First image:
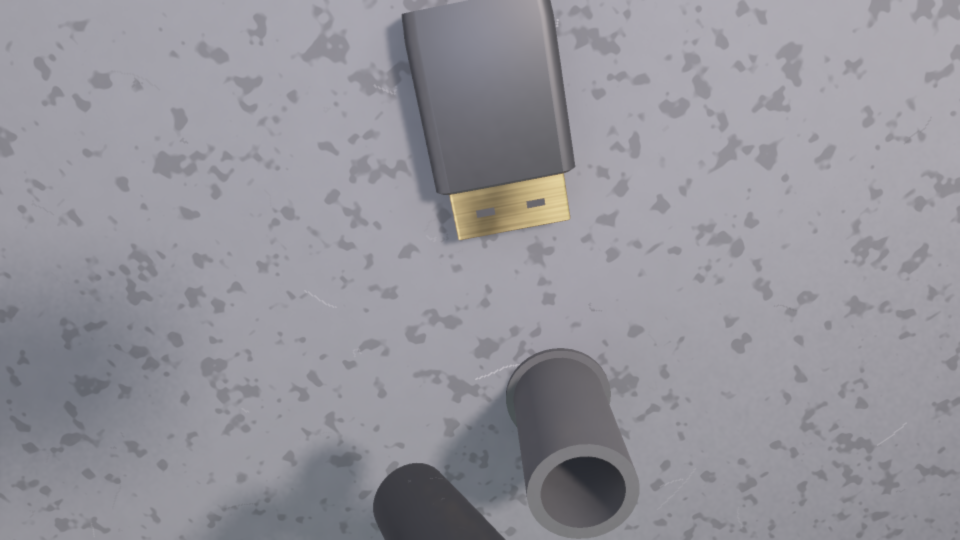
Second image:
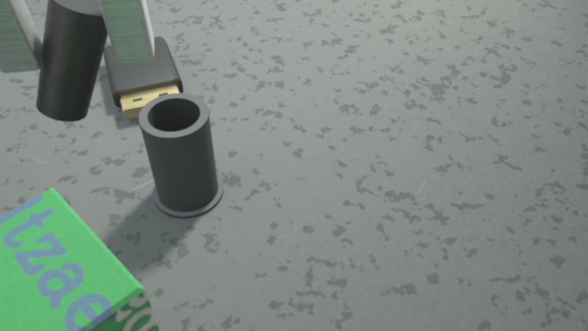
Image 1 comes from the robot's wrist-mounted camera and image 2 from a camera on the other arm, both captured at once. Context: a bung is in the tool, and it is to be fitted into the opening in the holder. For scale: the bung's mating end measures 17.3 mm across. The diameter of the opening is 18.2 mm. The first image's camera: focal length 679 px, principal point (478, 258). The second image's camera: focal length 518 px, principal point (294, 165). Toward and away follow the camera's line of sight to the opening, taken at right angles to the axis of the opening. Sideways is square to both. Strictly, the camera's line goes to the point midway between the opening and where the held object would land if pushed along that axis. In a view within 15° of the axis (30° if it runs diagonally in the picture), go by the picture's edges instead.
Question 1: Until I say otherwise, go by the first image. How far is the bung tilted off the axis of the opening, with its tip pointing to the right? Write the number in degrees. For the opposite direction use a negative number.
-24

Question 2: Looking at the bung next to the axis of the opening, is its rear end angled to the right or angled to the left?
Right

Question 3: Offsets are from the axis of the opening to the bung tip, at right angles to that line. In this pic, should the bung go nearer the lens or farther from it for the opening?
Farther

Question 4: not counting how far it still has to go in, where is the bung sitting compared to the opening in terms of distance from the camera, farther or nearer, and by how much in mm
nearer, 5.5 mm

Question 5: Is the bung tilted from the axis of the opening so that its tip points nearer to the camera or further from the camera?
Further

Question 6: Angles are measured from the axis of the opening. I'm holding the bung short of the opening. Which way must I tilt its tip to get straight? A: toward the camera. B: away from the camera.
A

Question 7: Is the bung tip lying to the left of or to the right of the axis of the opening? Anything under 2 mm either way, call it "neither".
Left

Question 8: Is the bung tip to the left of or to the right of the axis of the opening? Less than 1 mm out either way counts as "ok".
Left
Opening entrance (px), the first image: (583, 492)
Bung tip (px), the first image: (411, 500)
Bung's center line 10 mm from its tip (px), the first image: (428, 524)
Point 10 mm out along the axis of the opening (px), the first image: (591, 525)
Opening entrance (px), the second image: (173, 114)
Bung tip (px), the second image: (62, 108)
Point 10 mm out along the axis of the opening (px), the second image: (169, 91)
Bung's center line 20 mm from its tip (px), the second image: (72, 54)
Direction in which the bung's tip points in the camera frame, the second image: [-0.37, 0.79, 0.49]
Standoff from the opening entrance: 5.1 mm
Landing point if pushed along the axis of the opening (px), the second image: (66, 120)
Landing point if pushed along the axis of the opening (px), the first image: (412, 484)
